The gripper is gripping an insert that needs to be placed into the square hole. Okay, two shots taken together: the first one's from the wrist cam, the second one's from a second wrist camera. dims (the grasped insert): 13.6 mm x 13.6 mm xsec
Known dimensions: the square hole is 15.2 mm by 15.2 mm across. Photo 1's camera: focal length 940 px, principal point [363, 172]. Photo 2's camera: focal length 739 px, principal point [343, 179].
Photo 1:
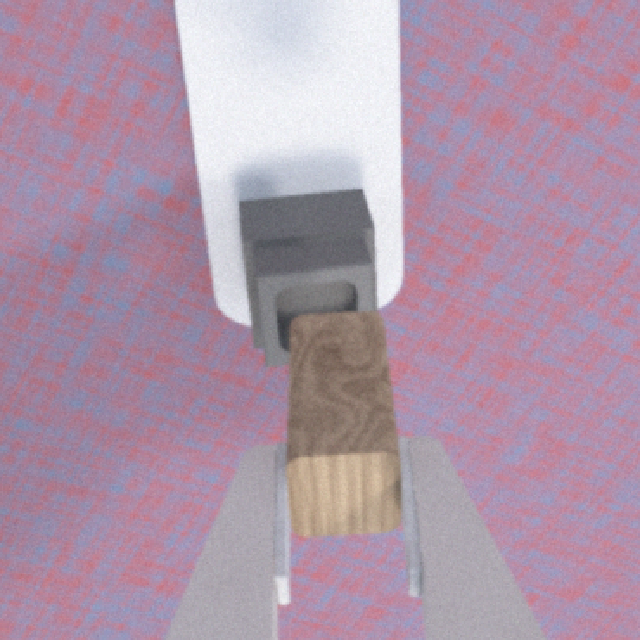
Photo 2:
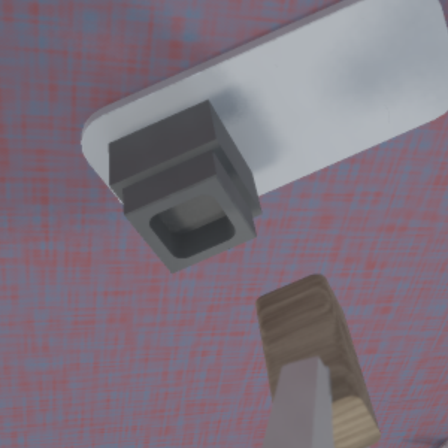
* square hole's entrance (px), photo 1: [317, 317]
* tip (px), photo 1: [338, 350]
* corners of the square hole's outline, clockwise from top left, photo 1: [273, 288], [356, 279], [359, 344], [280, 354]
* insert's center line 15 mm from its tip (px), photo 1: [341, 423]
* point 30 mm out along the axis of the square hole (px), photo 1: [338, 432]
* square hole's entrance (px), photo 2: [193, 227]
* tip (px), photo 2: [300, 308]
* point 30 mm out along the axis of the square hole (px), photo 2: [208, 337]
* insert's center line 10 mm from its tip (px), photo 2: [310, 349]
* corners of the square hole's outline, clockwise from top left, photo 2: [144, 219], [210, 190], [240, 235], [177, 262]
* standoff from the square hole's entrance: 32 mm
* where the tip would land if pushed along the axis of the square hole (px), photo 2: [270, 196]
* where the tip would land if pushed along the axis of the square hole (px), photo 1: [315, 235]
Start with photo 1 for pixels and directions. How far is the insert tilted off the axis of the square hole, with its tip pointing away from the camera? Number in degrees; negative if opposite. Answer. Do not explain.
1
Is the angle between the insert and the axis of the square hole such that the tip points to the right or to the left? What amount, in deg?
6° right
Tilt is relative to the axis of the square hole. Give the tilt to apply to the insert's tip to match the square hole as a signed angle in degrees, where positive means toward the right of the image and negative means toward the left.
-6°
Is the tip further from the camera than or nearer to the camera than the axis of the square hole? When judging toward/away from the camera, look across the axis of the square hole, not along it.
nearer
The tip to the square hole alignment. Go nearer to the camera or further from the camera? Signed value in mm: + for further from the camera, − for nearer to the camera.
18
